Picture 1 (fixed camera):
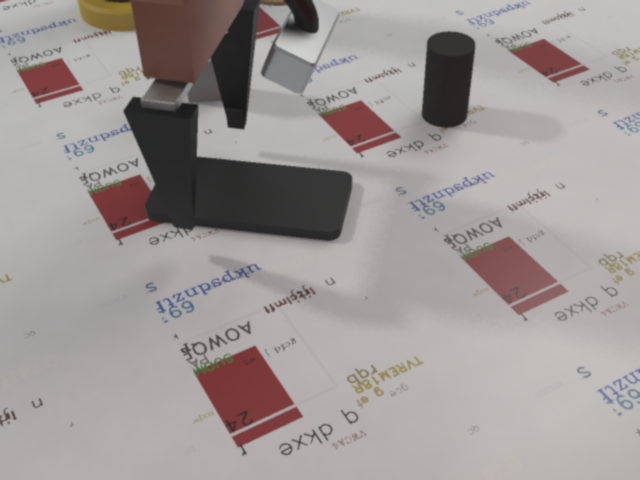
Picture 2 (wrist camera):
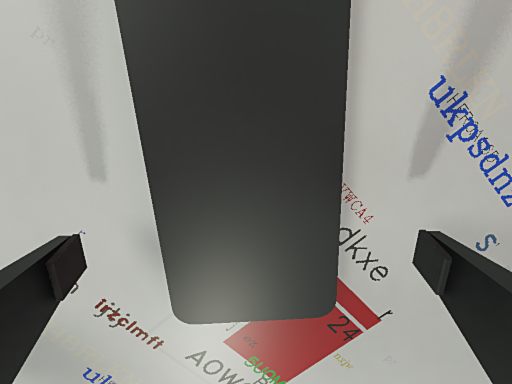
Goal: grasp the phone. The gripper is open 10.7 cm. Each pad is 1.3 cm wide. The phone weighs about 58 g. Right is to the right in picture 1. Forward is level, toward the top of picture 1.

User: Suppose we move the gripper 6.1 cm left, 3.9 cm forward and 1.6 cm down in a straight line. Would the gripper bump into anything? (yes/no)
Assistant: no
